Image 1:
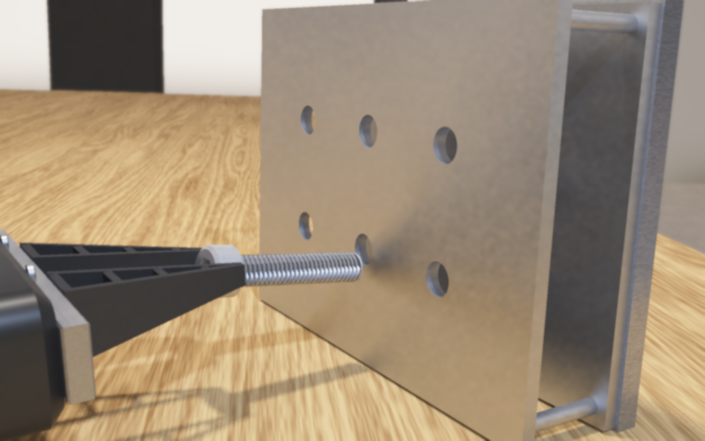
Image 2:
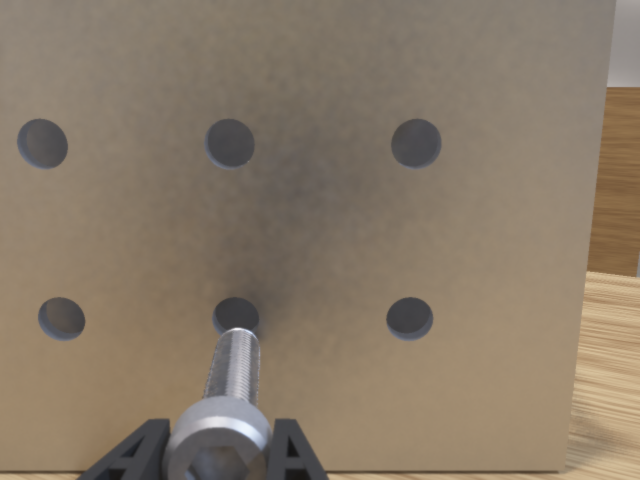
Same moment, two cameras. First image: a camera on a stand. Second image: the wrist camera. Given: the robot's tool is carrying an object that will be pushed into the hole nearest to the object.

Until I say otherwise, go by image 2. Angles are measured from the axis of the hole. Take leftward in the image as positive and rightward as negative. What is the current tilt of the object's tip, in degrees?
2.1°

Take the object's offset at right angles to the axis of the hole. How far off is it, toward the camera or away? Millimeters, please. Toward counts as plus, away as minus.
-4.9 mm

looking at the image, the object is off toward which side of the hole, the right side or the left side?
the right side

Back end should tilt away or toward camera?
away

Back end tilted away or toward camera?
toward

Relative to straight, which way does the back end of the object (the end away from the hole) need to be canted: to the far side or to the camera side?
Far side
